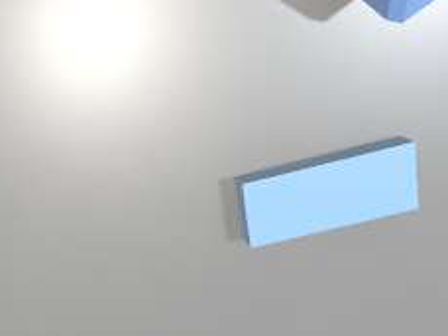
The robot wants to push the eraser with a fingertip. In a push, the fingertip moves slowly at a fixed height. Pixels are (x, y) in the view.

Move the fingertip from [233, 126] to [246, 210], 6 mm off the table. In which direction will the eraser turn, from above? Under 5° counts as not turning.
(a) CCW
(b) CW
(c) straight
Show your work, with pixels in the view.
In the view, it goes mostly down.
The center of mass is at [325, 192].
The push's line passes left of the center of mass.
Pushing down, left of the center of mass, turns it counterclockwise.
Answer: a
